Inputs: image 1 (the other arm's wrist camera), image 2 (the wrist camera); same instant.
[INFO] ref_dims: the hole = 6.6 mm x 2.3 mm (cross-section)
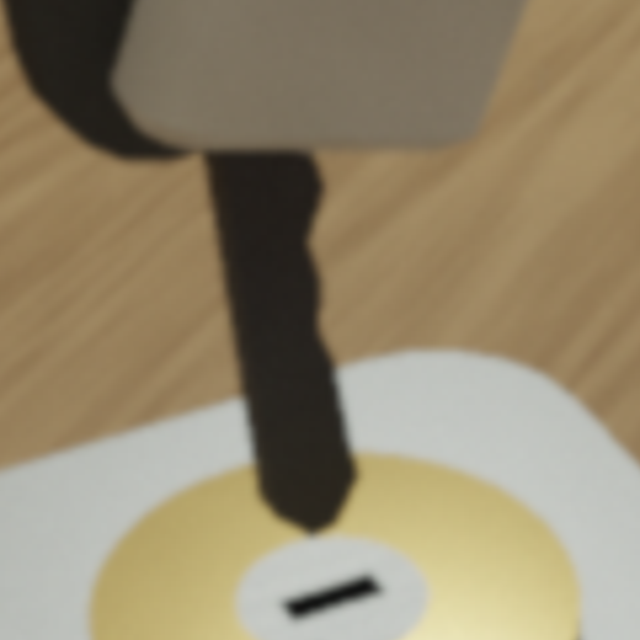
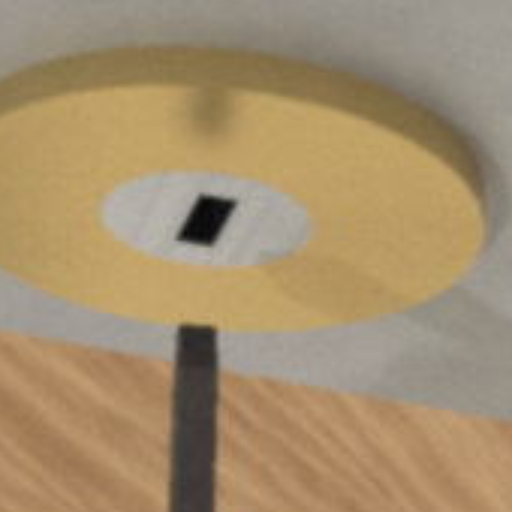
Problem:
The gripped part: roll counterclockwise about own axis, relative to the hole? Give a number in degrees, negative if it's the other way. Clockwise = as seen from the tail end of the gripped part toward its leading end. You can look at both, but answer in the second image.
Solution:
8
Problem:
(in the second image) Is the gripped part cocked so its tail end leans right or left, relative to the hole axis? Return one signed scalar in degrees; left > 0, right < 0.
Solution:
-2
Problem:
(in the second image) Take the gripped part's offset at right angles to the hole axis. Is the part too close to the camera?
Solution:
No.
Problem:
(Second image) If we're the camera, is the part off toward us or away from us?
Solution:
away from us
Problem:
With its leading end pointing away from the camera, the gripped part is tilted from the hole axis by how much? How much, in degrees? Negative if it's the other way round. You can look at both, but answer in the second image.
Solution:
-6
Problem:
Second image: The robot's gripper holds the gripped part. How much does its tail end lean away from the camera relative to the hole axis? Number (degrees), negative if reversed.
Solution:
6
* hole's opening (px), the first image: (332, 597)
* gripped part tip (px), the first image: (316, 522)
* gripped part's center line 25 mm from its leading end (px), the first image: (270, 197)
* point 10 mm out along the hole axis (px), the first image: (326, 474)
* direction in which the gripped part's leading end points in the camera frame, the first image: [0.15, 0.69, 0.70]
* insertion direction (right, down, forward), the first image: [0.08, 0.76, 0.65]
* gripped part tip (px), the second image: (196, 329)
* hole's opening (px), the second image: (206, 220)
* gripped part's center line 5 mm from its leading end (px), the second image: (194, 418)
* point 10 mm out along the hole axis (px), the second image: (196, 384)
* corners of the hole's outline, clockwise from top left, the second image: (199, 192), (239, 199), (212, 246), (174, 239)
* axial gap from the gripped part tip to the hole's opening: 6.5 mm
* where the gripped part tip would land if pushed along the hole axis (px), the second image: (202, 226)
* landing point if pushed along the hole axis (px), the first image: (320, 601)
